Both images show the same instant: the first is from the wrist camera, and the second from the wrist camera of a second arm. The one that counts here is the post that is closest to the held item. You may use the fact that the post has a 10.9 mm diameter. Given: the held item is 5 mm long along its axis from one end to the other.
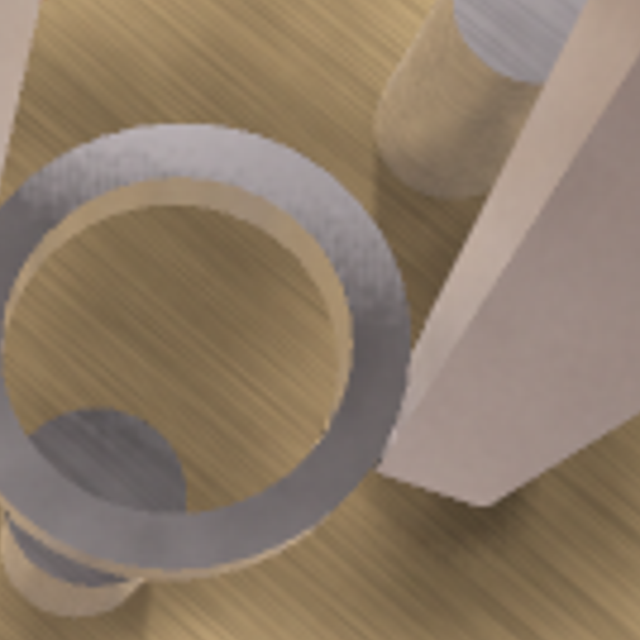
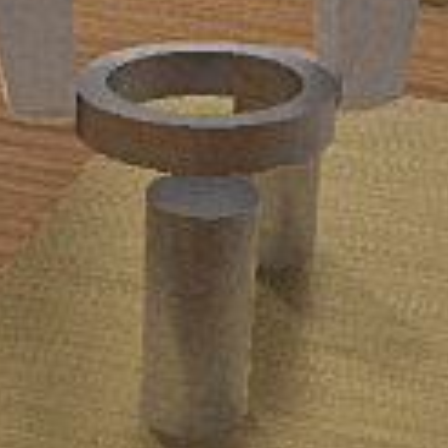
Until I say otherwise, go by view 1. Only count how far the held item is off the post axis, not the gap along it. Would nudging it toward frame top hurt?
Yes
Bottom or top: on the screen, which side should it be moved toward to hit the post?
bottom
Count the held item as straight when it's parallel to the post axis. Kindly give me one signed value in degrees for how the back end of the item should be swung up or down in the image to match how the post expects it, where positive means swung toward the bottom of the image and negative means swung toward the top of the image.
+1.9°
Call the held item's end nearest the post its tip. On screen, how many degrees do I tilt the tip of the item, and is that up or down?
1.9°, up
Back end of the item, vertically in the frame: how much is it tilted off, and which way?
1.9°, up
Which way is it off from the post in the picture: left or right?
Right
